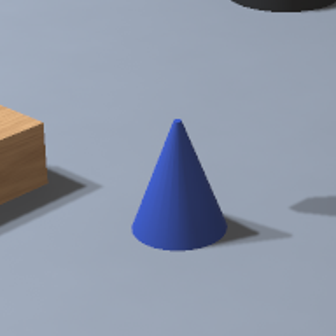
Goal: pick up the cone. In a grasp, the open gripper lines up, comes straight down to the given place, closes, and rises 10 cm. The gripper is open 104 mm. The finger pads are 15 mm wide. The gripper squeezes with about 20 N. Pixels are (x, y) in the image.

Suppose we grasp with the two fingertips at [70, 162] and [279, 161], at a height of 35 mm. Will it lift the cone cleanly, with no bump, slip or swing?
Yes
